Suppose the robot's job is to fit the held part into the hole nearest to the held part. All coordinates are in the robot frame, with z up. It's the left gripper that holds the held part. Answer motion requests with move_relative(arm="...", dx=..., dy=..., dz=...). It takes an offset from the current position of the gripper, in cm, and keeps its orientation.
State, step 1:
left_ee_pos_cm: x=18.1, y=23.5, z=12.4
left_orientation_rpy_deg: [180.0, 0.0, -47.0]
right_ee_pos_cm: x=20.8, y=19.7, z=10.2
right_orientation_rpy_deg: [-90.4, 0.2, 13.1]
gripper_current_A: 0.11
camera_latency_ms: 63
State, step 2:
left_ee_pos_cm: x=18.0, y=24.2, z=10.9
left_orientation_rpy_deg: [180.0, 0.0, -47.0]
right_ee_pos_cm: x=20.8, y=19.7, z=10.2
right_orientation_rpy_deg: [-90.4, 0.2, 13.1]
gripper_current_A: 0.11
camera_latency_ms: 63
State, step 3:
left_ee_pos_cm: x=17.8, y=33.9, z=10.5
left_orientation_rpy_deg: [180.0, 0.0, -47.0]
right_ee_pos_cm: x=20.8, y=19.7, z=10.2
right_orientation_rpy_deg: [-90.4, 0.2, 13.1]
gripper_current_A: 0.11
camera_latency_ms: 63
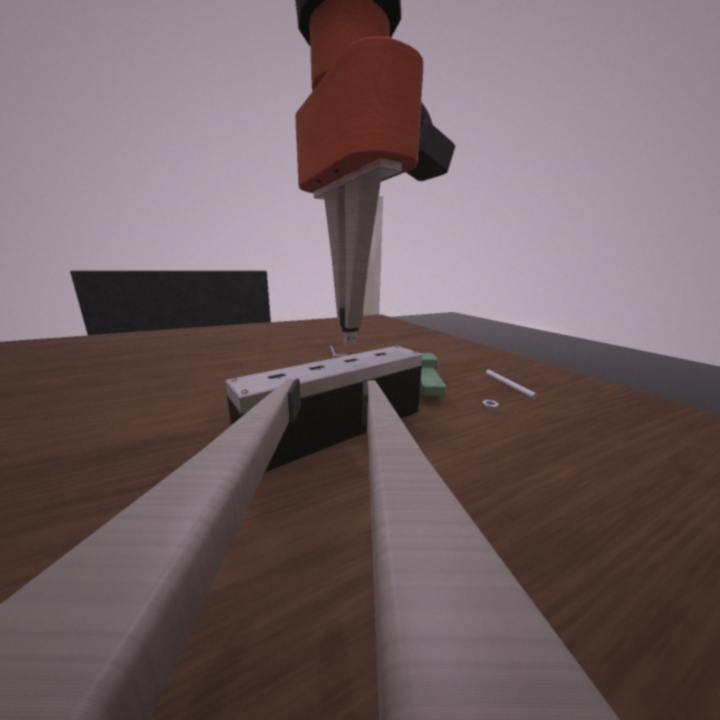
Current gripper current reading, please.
0.11 A
